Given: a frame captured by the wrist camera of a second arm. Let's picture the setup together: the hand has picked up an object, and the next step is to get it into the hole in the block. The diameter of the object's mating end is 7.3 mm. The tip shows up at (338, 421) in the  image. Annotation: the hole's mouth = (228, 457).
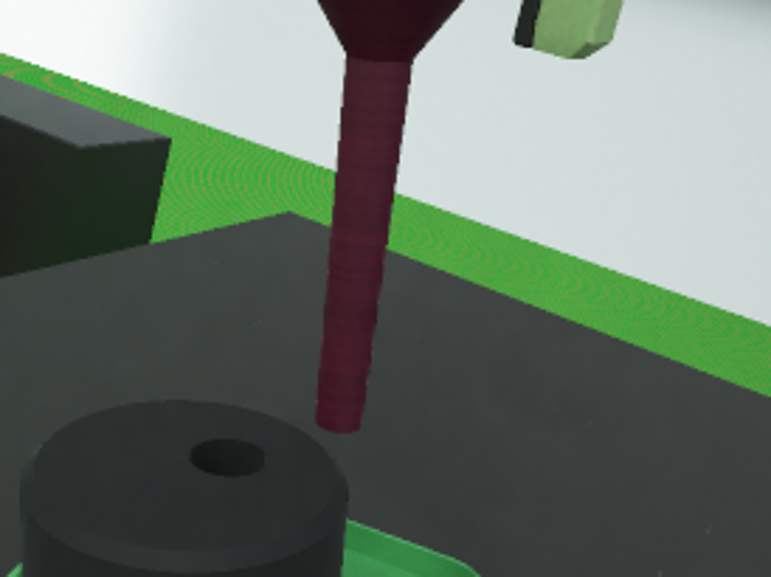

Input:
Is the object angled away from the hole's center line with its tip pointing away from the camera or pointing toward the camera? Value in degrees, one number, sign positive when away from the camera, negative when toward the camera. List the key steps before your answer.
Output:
If it were straight, the object would be seen about 64° from end-on
It's seen about 62° from end-on
Its back end leans 64 - 62 = 2° toward the camera, so its tip points away from the camera
Final answer: 2

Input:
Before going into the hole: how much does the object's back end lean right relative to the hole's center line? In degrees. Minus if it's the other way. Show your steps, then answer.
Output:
Tip at (338, 421)
30 mm back along its center line: (364, 187)
If it were straight, that would be at (357, 184)
The difference has a component of 6.8 px right
At about 8.86 px/mm, that's 6.8 / 8.86 = 0.8 mm
Its back end leans asin(0.8 / 30) = 2° that way, so its tip points left
Final answer: 2

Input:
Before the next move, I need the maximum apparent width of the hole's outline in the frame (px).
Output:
78 px

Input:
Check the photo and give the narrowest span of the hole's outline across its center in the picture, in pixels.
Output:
38 px

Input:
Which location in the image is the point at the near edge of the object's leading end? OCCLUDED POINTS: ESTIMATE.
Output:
(338, 433)

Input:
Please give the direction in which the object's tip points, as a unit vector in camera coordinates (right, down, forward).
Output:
[-0.05, 0.94, 0.34]

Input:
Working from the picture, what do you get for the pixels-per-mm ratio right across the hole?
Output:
8.0

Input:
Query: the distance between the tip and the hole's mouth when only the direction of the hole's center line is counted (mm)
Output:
5.4 mm

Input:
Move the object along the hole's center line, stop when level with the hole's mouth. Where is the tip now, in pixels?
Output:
(335, 460)
